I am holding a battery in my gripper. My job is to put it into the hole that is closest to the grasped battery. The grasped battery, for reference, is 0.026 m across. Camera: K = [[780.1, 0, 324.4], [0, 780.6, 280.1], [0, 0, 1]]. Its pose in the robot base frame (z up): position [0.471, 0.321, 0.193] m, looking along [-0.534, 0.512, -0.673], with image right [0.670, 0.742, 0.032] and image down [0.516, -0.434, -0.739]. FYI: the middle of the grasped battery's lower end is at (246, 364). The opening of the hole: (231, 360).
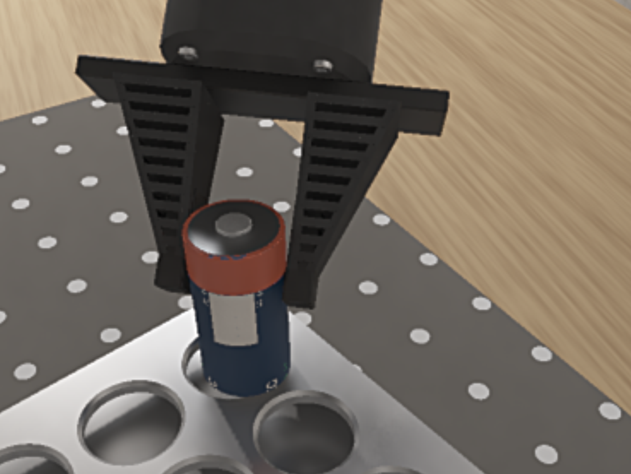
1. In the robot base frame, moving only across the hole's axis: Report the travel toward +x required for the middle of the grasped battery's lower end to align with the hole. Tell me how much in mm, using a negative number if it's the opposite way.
-6
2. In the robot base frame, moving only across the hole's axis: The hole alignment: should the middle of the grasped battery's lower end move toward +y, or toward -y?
-y
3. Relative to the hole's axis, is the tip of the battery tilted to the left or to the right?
Right
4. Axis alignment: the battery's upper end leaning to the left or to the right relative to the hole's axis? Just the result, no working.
Left
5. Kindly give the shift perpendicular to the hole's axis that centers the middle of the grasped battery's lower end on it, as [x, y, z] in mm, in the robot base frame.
[-5.7, -1.6, 0.0]
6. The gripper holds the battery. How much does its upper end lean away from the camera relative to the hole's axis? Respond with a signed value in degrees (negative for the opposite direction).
+2.4
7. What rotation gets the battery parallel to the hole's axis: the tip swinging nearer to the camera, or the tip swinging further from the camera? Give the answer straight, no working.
Further
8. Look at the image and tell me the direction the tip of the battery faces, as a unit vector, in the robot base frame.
[0.05, 0.00, -1.00]
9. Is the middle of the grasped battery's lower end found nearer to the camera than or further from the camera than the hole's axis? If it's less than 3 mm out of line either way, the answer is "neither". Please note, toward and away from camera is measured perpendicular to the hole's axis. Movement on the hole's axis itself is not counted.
Nearer
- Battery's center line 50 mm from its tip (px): (233, 226)
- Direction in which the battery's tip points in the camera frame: [0.00, 0.76, 0.64]
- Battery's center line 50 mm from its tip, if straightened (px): (240, 231)
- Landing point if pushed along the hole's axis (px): (247, 369)
